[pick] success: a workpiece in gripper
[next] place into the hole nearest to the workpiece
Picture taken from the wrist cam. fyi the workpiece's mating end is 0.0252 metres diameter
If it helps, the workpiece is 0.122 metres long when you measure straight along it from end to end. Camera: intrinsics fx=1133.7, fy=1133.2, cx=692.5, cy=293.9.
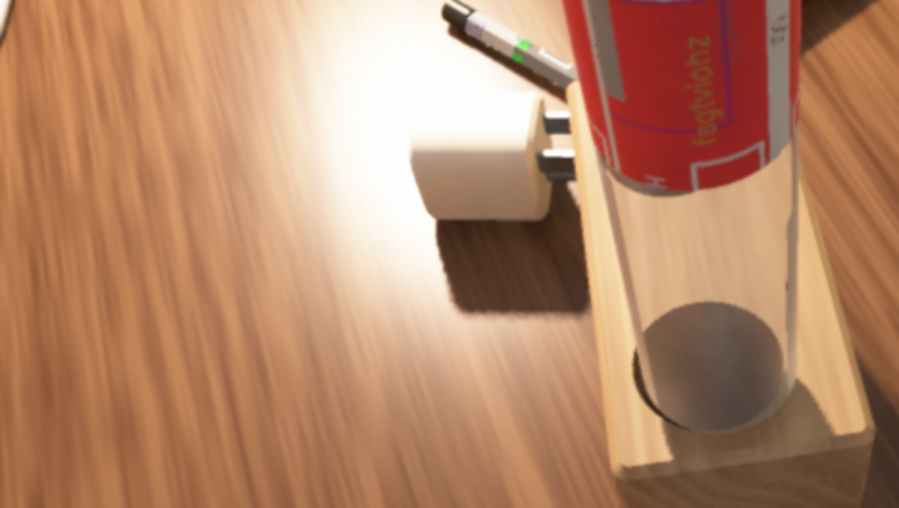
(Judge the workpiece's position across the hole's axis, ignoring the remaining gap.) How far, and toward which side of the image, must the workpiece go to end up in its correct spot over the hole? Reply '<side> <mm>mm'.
left 2.0mm
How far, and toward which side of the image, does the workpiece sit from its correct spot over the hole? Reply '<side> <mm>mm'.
right 2.0mm
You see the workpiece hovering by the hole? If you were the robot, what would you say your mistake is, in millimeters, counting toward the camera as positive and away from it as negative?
+3.5 mm
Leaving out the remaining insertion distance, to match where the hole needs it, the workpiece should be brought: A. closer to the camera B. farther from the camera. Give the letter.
B
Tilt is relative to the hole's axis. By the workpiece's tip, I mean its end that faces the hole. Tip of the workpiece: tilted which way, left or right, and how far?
2° to the right
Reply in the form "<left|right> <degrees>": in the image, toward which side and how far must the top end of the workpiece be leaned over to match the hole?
right 2
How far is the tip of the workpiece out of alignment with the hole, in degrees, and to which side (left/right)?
2 degrees, right
